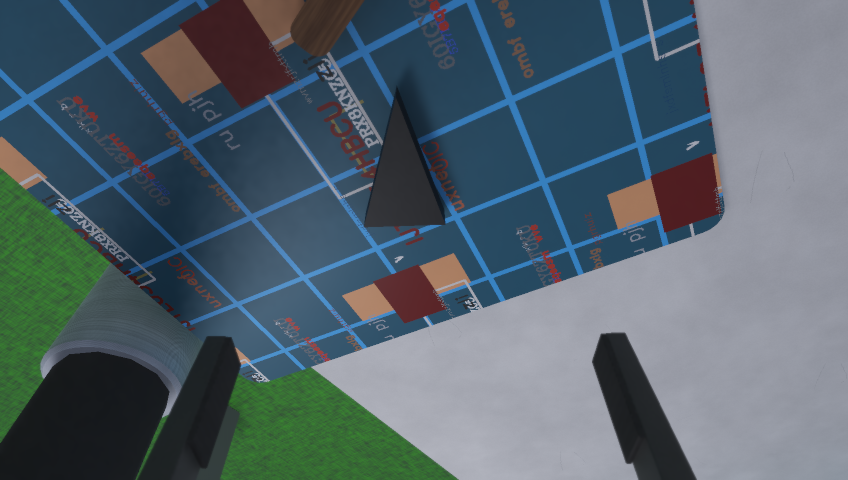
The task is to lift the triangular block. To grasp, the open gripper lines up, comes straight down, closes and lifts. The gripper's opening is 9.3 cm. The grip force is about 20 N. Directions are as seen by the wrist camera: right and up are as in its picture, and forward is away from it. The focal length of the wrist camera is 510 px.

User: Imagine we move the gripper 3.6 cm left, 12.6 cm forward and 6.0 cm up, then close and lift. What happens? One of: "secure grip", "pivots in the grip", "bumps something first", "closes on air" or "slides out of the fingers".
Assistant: secure grip

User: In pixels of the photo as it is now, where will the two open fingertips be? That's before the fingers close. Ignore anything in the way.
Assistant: (257, 177) and (441, 176)
